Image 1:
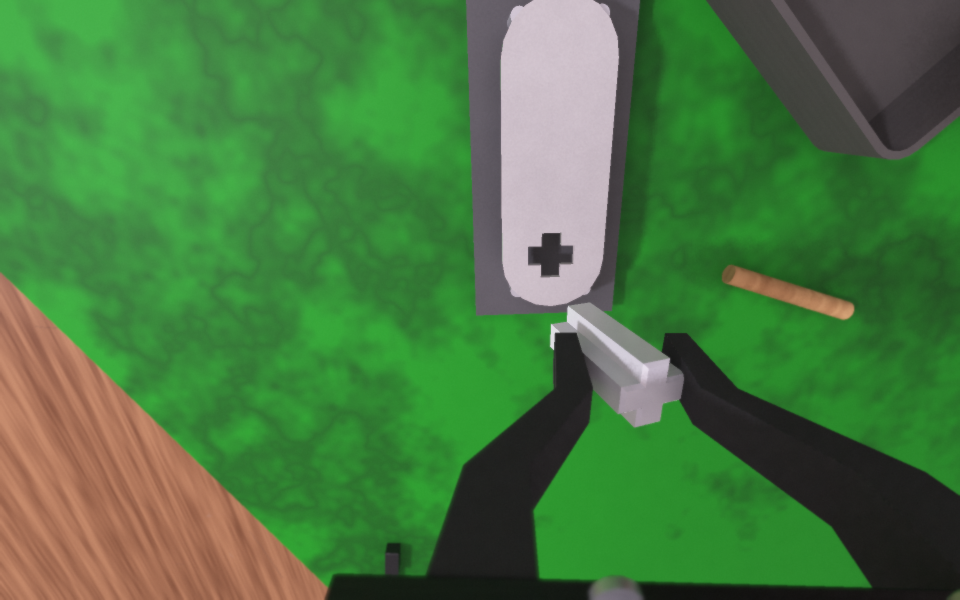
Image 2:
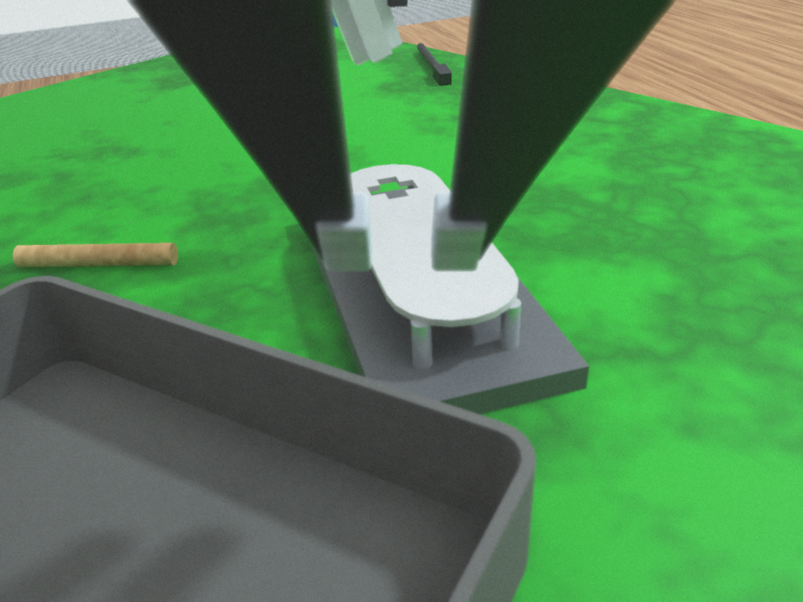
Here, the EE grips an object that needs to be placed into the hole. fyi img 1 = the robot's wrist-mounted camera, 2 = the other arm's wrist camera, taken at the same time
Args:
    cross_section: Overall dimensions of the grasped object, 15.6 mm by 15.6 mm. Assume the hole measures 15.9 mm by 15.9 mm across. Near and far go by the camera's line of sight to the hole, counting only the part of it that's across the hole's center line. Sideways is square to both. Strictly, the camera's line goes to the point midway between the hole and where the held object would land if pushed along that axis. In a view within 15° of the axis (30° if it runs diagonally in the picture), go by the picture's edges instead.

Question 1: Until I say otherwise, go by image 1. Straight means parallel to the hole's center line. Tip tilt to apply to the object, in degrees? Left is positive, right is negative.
-15°
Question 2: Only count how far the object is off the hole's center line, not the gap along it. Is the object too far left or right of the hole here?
left
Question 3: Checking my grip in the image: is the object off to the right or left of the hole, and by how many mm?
Left, 3.6 mm
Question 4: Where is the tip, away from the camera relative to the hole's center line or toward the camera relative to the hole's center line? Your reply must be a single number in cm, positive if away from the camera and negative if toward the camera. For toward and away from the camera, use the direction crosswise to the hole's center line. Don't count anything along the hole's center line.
0.73
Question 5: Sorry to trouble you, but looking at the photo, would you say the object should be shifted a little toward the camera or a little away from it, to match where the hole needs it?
toward
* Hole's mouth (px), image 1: [551, 255]
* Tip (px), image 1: [575, 329]
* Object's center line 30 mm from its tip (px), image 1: [645, 388]
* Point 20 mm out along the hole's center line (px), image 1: [561, 274]
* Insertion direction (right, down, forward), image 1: [-0.02, -0.38, 0.92]
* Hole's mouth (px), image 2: [392, 187]
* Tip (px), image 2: [377, 53]
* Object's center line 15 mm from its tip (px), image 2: [359, 5]
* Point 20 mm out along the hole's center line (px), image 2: [388, 129]
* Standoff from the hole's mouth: 4.11 cm
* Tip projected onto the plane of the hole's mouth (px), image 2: [385, 177]
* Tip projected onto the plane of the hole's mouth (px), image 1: [550, 277]
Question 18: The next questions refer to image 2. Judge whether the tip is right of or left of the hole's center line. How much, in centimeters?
Left, 0.20 cm
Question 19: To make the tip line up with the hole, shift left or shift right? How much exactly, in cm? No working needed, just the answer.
Right, 0.20 cm
